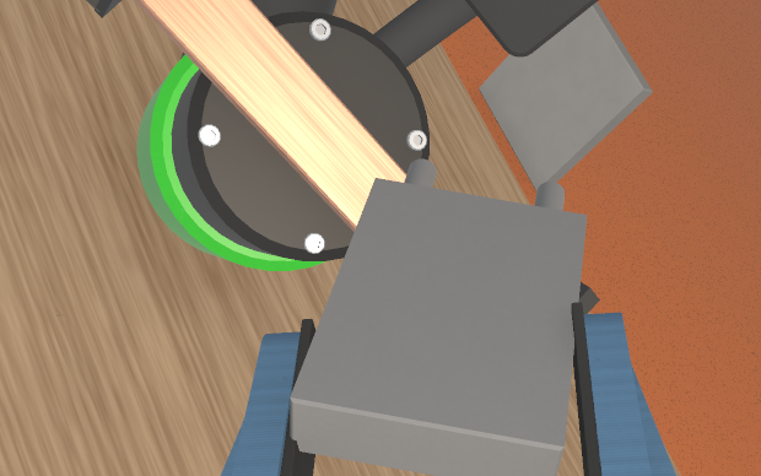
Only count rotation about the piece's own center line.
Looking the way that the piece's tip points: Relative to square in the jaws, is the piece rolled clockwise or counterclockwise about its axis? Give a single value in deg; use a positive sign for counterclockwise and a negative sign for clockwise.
-11.2
